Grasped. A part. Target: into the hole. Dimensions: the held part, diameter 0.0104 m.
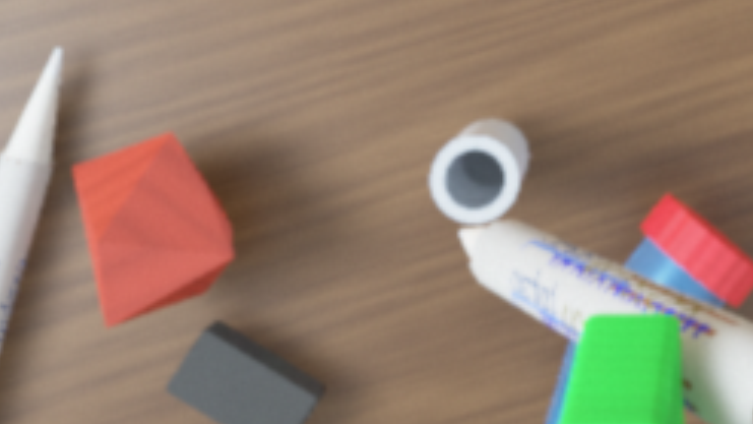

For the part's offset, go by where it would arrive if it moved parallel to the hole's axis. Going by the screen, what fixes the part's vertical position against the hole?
Bring it higher
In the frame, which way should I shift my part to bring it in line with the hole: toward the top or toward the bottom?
top
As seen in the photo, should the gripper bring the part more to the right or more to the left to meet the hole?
It should bring it more to the left.
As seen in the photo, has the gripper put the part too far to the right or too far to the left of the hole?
It has put it too far to the right.
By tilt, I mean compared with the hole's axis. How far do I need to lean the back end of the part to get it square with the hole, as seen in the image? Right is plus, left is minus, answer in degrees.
-19°
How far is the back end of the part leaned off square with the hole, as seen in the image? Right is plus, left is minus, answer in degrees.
19°
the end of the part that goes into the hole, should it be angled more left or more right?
right
